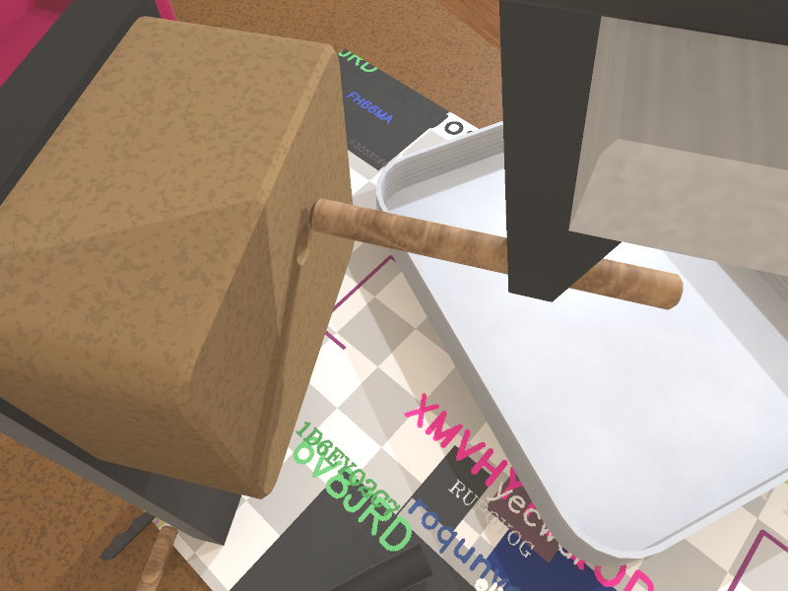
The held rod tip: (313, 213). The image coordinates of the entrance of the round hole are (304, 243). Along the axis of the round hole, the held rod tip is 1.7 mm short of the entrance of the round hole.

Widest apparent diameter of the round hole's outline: 40 px
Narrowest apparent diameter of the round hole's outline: 11 px
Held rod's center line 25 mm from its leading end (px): (428, 239)
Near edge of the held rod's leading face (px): (309, 212)
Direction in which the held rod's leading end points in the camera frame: [-0.97, -0.23, 0.13]
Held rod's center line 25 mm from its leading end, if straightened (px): (429, 235)
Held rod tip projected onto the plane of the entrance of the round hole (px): (305, 212)
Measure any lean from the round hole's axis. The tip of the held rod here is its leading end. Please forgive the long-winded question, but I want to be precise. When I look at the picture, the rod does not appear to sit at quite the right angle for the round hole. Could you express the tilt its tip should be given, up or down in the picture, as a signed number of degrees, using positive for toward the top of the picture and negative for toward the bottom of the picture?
-2°
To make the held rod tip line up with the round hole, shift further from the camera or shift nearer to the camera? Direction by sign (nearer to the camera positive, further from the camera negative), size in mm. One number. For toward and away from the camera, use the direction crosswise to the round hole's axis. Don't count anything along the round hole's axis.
-3.4
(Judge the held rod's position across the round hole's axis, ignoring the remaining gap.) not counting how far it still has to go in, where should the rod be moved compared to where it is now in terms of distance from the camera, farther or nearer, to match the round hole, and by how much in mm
farther, 3.4 mm
